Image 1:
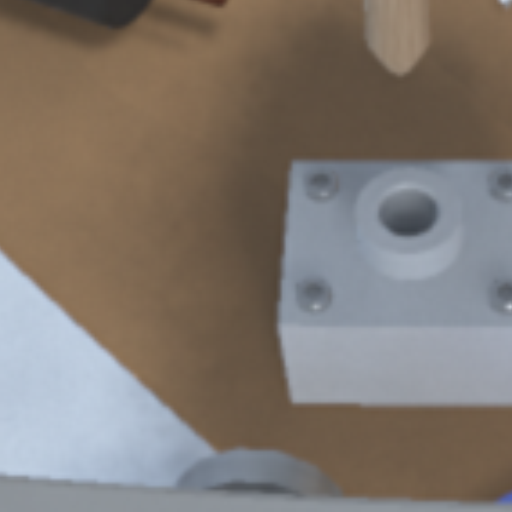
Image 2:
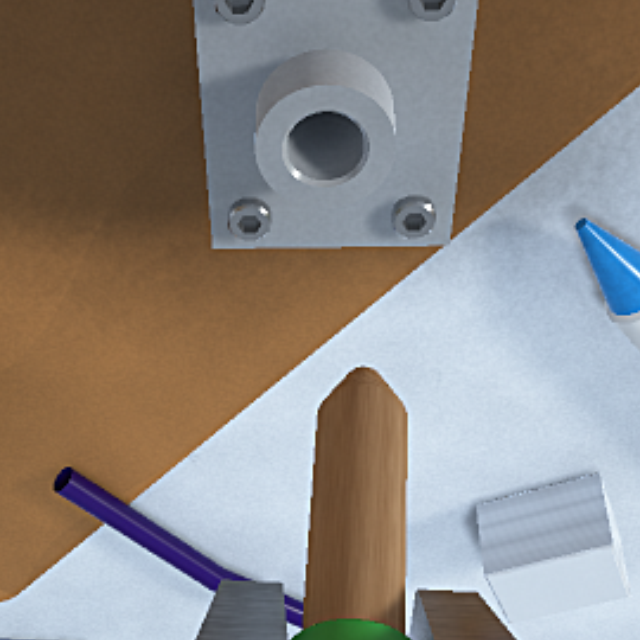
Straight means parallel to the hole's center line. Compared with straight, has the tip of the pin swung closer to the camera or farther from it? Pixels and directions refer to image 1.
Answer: closer
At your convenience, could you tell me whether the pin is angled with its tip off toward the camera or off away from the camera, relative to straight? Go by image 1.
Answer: Toward
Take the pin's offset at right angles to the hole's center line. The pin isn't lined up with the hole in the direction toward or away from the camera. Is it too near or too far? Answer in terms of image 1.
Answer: Too near
